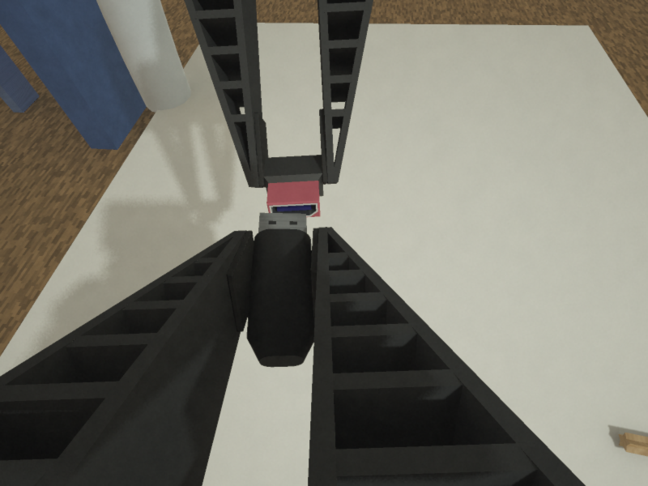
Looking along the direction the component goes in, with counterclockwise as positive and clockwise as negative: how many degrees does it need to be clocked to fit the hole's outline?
8°
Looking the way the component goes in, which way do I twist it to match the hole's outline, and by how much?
Counterclockwise, 8°
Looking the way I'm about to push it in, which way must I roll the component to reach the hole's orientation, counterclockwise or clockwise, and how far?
Counterclockwise, 8°.
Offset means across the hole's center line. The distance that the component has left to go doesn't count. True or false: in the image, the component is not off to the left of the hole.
False
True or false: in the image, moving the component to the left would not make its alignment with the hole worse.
False
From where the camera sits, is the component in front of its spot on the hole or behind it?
in front
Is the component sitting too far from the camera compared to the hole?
No
